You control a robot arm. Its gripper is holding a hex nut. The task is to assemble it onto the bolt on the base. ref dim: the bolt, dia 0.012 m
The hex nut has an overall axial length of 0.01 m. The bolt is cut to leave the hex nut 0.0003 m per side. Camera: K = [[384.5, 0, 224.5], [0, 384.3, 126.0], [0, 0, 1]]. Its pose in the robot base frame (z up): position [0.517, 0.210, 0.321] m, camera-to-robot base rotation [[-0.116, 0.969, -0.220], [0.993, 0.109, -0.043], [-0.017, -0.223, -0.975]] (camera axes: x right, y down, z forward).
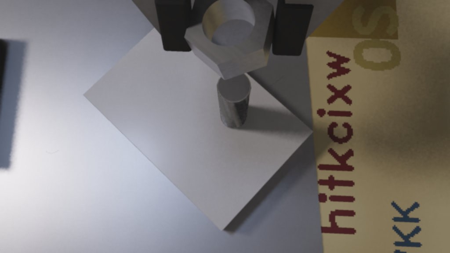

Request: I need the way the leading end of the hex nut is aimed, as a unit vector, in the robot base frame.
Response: [0.00, 0.16, -0.99]

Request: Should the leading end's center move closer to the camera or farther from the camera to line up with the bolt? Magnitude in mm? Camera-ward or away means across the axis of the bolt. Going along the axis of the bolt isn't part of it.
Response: closer, 1.2 mm

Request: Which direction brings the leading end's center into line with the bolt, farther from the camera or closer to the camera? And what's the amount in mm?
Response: closer, 1.2 mm

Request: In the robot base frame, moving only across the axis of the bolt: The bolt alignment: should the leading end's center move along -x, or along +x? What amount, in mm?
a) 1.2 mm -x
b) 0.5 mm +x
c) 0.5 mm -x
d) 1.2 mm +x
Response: d

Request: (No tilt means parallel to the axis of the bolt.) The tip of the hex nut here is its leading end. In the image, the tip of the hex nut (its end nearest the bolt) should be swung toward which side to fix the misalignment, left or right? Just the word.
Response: left

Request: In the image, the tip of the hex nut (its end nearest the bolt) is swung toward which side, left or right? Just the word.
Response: right

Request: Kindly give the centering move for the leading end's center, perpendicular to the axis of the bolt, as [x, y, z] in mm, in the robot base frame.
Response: [1.2, 0.1, 0.0]

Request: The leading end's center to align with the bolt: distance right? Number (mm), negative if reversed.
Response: 0.0

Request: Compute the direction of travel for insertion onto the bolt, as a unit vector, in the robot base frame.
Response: [0.00, 0.00, -1.00]

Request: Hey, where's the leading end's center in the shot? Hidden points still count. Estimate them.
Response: (234, 41)

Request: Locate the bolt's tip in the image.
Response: (234, 85)

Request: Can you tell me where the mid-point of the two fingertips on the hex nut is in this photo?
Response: (232, 44)

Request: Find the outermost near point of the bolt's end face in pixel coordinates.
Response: (233, 101)

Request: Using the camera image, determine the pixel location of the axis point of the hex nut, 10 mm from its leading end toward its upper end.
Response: (228, 21)

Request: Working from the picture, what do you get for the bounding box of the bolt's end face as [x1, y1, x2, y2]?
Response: [217, 69, 250, 101]

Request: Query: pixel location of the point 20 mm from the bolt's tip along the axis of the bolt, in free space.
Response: (234, 63)

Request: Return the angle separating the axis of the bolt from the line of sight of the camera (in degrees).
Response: 19 degrees

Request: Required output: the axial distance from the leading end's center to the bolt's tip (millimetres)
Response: 32.0 mm

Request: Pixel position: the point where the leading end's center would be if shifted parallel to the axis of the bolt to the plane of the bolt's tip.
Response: (234, 82)
